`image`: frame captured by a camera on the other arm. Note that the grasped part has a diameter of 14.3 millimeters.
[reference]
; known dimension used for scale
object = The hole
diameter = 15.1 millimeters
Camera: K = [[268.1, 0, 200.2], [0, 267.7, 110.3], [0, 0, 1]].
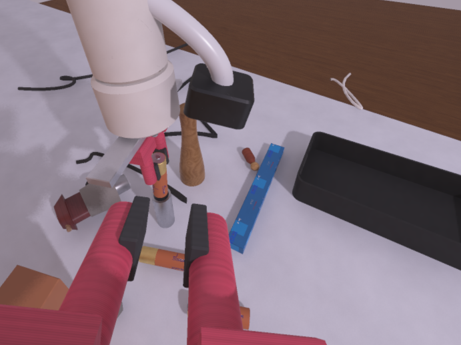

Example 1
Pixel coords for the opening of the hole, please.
(161, 194)
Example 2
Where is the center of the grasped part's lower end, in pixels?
(160, 191)
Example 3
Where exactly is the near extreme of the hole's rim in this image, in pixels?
(162, 200)
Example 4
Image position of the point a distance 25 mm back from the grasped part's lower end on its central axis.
(159, 175)
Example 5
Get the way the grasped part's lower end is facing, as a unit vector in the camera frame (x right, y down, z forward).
[-0.05, 0.78, 0.63]
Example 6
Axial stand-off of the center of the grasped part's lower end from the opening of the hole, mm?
4.4 mm
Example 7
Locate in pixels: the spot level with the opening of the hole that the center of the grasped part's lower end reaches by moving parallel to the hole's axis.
(161, 194)
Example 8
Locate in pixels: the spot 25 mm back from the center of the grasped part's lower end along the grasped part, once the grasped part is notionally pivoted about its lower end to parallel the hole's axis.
(157, 175)
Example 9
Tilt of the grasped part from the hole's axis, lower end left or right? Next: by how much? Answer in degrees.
3.8 degrees left
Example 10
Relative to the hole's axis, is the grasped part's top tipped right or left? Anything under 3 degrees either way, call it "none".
Right
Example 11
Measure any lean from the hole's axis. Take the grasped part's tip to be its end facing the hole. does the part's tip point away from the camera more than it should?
yes
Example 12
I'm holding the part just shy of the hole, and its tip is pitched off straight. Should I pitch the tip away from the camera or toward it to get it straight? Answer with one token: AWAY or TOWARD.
TOWARD
